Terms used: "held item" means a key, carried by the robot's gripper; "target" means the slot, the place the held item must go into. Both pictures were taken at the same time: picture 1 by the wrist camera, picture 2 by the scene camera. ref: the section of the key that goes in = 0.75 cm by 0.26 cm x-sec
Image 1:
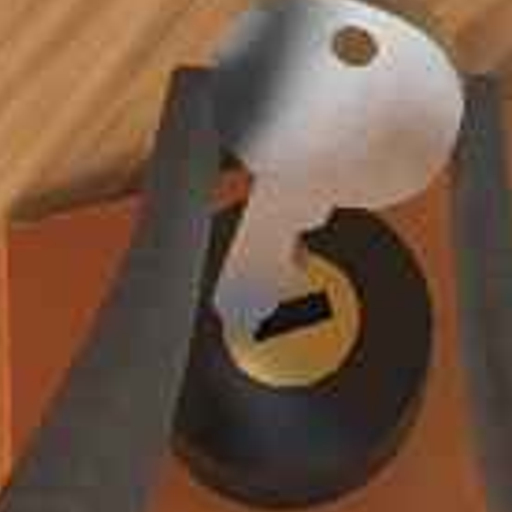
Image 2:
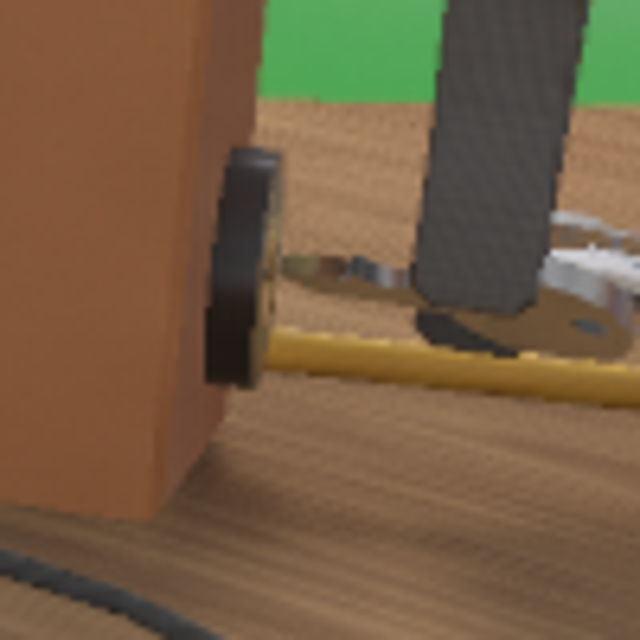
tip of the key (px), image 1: (243, 324)
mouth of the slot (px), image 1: (290, 315)
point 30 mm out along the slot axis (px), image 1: (290, 102)
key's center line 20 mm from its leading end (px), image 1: (300, 178)
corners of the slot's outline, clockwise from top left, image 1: (247, 312), (325, 288), (334, 318), (254, 343)
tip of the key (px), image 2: (284, 265)
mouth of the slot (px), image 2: (269, 270)
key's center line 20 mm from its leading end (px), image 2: (447, 290)
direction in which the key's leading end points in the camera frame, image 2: [-0.83, -0.09, 0.55]
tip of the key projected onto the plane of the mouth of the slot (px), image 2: (273, 264)
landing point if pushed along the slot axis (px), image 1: (243, 331)
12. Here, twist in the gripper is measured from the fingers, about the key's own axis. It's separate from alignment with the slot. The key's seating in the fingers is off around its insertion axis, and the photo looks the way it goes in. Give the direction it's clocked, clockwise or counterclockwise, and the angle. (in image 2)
clockwise, 10.0°
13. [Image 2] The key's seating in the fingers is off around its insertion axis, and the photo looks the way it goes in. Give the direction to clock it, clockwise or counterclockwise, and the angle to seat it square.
counterclockwise, 10.0°
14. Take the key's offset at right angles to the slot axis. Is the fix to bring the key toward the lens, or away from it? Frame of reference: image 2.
Toward the lens, 5 mm.
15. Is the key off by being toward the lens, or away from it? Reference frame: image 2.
Away from the lens, 5 mm.
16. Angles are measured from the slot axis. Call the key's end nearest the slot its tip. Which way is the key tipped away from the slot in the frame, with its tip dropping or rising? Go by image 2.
rising
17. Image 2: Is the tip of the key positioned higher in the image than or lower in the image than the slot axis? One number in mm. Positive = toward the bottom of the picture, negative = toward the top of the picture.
-1
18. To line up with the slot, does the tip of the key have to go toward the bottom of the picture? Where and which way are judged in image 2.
yes
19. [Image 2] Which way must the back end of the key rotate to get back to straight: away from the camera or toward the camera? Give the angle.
Away from the camera, 16.4°
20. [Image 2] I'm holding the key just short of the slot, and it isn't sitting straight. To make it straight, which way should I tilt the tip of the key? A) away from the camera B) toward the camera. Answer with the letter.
B
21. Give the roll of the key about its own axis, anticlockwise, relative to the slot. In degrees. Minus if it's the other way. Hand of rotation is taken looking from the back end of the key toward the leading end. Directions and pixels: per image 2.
-29.9
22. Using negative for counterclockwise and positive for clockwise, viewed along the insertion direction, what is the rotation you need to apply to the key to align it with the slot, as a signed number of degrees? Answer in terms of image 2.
-29.9°
